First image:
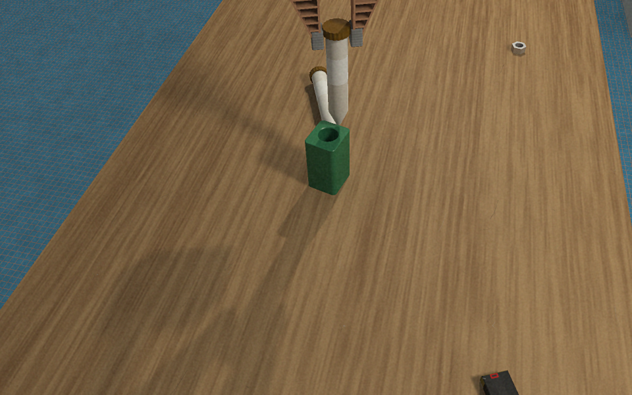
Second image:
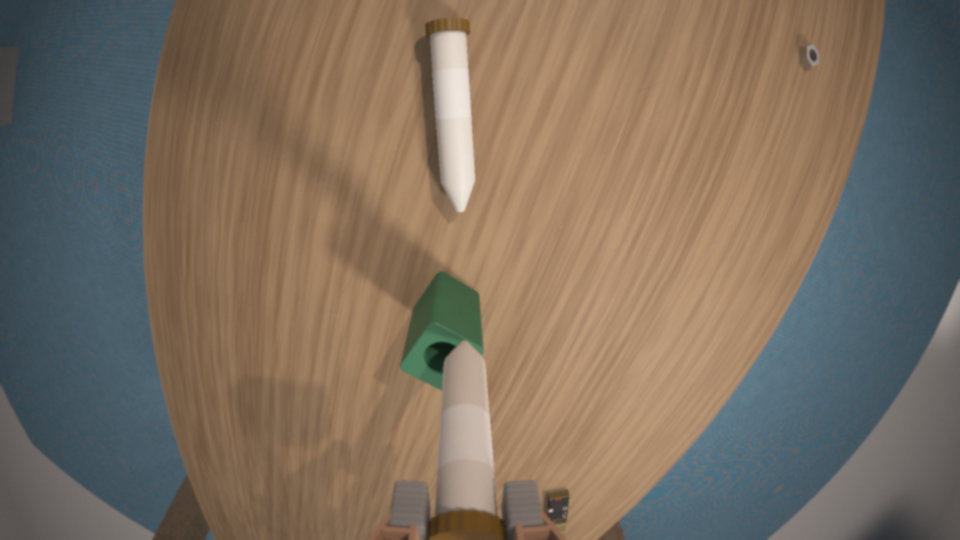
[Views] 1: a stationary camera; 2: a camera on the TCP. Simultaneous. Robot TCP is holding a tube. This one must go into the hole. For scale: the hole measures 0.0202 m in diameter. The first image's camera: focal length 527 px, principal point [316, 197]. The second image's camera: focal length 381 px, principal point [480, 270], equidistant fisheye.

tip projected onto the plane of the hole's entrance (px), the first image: [338, 125]
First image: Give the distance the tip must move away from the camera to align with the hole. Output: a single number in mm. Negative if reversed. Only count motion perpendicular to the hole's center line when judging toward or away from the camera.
-12
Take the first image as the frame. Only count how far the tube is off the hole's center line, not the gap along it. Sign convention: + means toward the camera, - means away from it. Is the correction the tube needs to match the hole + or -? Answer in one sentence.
The correction is +.
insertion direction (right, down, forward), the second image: [-0.04, -0.40, 0.92]
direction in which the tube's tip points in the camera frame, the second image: [-0.04, -0.40, 0.92]
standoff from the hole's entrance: 3 mm
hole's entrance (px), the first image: [328, 134]
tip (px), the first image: [338, 123]
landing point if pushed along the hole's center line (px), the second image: [464, 341]
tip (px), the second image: [464, 344]
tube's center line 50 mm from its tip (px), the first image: [337, 81]
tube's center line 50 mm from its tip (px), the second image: [464, 415]
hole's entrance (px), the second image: [442, 358]
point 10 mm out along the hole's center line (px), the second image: [441, 370]
